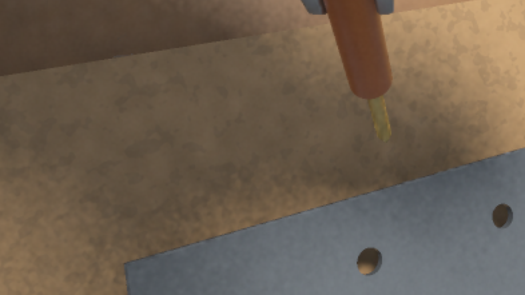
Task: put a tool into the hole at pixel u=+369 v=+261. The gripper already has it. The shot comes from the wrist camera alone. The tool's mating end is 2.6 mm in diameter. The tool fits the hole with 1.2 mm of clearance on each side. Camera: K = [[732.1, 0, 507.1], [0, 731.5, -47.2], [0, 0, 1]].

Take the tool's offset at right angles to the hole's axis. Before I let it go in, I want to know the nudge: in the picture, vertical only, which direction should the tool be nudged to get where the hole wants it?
Down
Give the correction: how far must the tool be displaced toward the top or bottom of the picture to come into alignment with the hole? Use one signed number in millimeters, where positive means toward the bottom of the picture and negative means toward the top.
+21 mm
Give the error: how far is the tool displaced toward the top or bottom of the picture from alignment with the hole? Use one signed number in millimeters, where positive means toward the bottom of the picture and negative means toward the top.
-21 mm
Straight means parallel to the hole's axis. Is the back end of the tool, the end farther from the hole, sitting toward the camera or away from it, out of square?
Toward the camera
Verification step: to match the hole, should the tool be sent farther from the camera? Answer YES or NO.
YES
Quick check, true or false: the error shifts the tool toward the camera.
True
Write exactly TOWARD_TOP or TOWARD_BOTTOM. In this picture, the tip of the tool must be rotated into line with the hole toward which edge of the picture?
TOWARD_TOP
